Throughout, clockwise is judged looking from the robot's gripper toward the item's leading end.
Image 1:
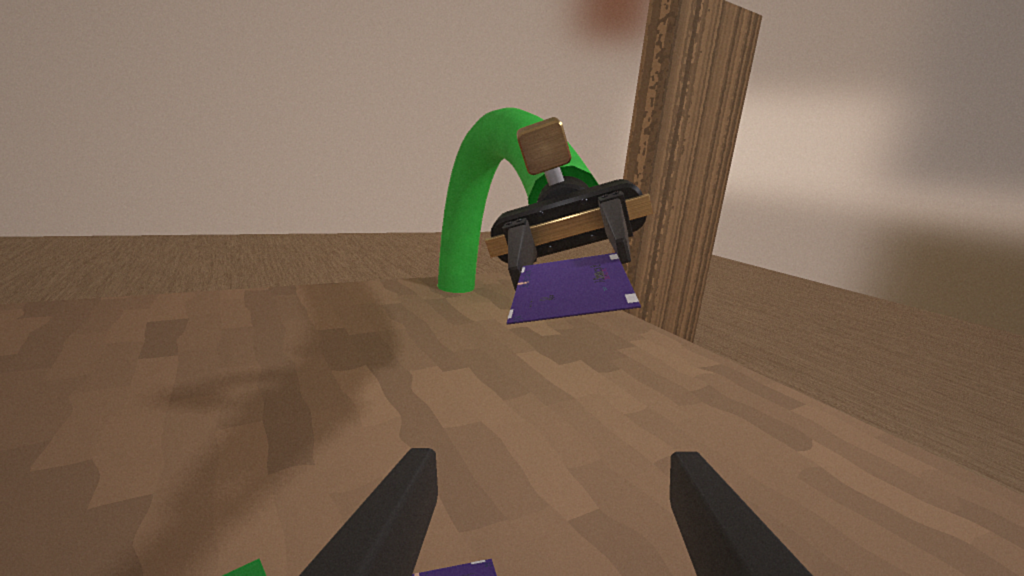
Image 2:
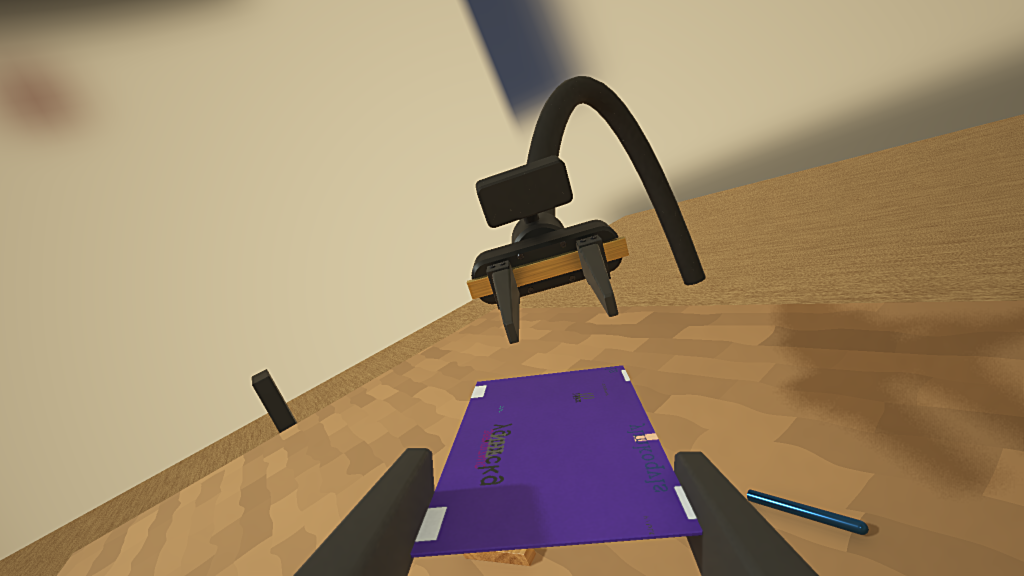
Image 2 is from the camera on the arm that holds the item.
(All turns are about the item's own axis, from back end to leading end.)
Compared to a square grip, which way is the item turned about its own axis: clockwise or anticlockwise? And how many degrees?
Anticlockwise, 7 deg
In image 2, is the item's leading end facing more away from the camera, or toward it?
Away
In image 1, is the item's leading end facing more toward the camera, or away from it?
Toward
